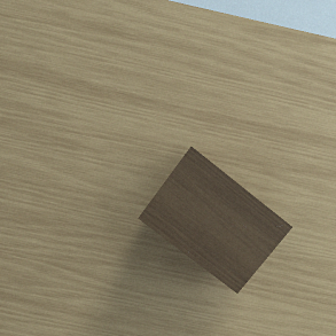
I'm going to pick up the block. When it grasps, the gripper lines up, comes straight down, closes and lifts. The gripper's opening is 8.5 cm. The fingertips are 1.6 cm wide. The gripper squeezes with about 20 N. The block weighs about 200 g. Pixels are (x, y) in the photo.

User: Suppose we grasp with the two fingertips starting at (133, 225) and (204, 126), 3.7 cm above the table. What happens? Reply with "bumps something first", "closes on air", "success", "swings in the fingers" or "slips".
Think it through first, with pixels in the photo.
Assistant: Way in: clear.
The fingers overlap it by 3.3 cm from their tips.
Width at the pads: 5.6 cm
Once gripped, the pads press on it head-on.
Weight: about 200 g
Center of mass: (213, 217), 4.0 cm horizontally from the middle of where it's gripped
The pads can hold that.
Answer: success
